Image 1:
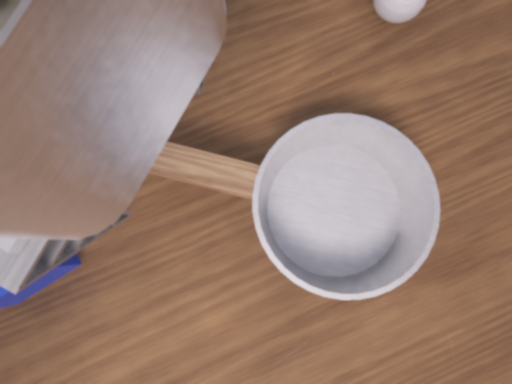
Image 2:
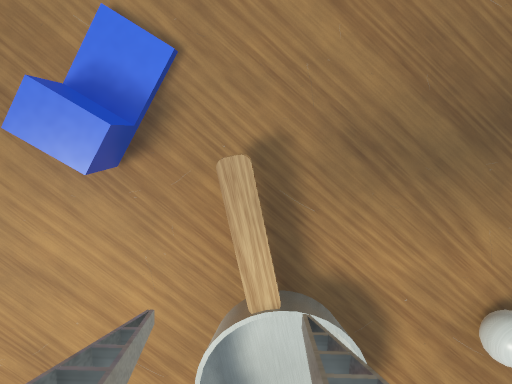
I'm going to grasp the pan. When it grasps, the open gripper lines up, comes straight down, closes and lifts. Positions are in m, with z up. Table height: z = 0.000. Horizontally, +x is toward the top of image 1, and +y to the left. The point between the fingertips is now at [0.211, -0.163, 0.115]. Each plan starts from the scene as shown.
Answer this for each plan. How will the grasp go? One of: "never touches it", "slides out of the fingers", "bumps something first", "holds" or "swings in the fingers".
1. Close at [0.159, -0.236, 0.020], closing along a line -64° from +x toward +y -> swings in the fingers
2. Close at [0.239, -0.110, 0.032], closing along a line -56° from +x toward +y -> slides out of the fingers
